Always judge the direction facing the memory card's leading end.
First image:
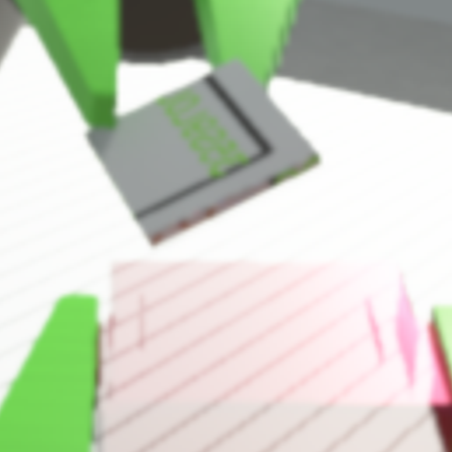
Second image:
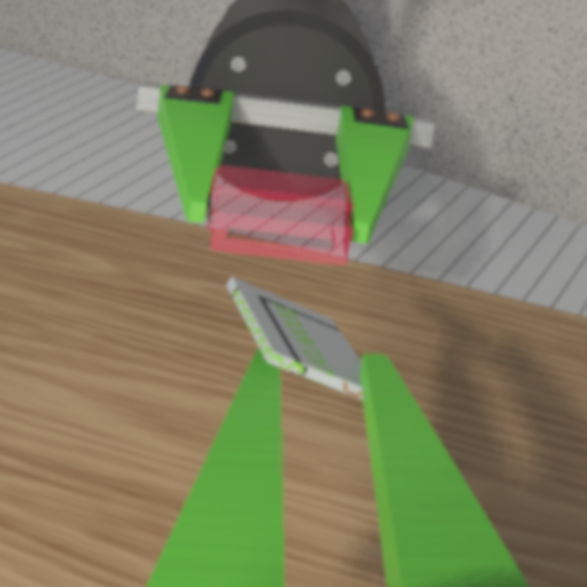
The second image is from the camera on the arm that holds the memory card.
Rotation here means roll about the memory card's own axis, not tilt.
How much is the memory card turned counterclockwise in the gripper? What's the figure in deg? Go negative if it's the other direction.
26.8
